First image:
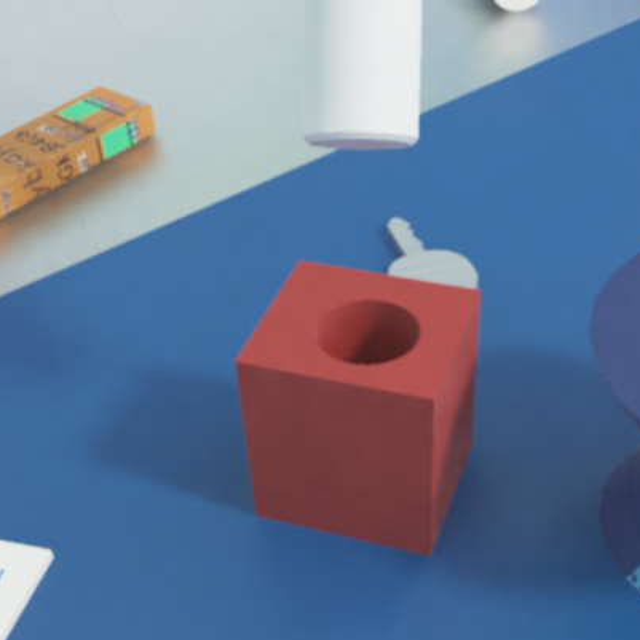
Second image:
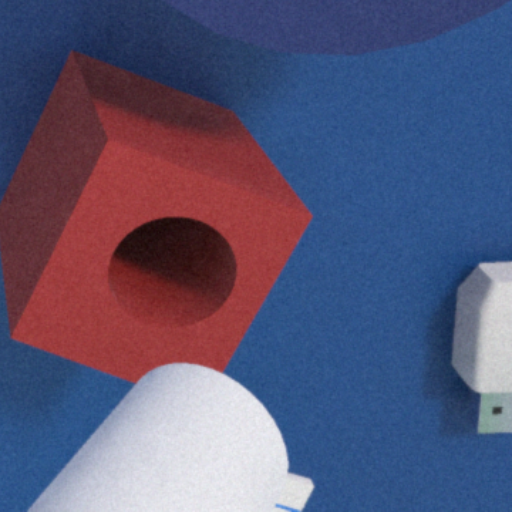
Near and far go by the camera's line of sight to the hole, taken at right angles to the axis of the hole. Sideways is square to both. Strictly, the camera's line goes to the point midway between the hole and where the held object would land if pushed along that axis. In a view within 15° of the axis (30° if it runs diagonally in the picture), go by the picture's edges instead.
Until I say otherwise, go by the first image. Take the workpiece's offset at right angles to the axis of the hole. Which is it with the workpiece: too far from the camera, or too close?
Too far from the camera, 4 mm.

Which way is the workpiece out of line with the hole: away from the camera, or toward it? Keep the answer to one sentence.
It is out of line away from the camera.

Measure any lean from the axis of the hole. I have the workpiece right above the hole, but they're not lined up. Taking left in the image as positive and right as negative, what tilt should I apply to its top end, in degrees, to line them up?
3°

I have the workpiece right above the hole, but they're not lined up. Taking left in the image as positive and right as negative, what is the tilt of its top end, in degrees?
-3°

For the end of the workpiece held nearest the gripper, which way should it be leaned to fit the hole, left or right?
left

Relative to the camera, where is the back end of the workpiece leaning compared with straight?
Away from the camera
